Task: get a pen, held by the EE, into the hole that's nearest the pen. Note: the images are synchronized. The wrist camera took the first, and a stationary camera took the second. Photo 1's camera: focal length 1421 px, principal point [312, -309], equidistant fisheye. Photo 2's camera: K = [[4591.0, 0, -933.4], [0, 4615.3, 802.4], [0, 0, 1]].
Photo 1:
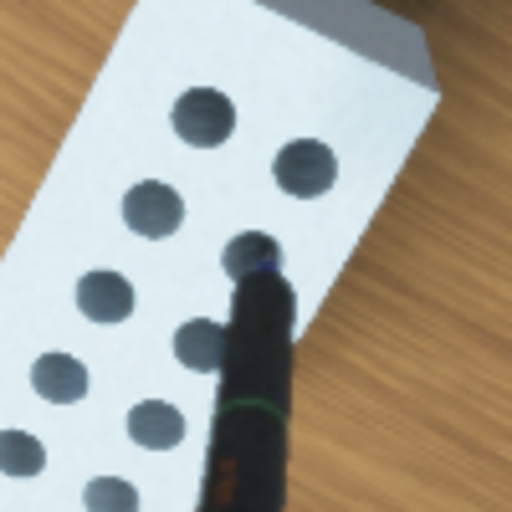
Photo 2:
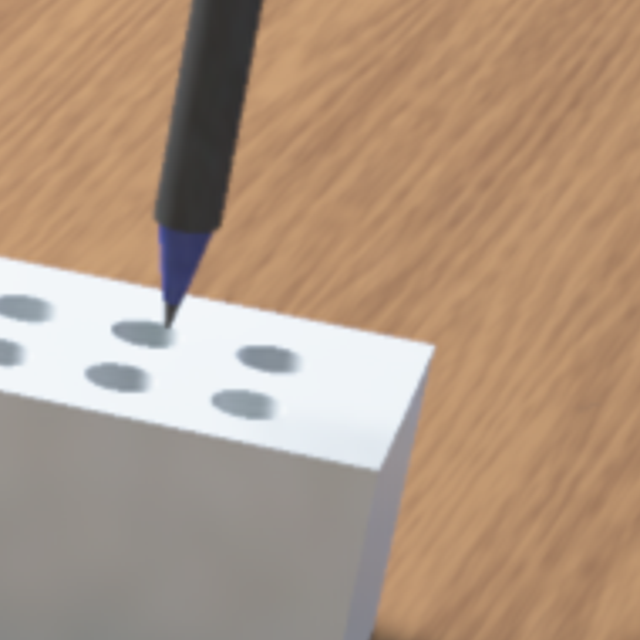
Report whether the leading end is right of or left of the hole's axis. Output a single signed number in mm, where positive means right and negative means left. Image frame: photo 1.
+2

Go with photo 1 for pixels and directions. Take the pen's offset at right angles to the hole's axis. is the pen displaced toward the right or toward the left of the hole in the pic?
toward the right

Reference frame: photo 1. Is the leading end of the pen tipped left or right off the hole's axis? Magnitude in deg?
0 degrees

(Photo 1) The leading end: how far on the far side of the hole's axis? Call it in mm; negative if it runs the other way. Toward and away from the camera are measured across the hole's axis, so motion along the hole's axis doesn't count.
-4

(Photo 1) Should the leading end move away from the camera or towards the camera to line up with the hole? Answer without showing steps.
Away
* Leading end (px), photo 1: [268, 257]
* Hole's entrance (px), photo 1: [253, 259]
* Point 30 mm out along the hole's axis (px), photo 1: [240, 352]
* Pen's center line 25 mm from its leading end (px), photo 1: [260, 335]
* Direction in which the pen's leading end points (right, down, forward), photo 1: [0.01, 0.00, 1.00]
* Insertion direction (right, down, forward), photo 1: [0.01, 0.00, 1.00]
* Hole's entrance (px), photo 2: [120, 377]
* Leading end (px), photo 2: [167, 327]
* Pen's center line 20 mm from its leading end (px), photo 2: [195, 176]
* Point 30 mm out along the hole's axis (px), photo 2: [161, 153]
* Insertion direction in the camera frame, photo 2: [-0.05, 0.87, 0.49]
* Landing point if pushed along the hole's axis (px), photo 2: [156, 386]
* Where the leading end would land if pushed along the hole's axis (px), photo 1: [271, 235]
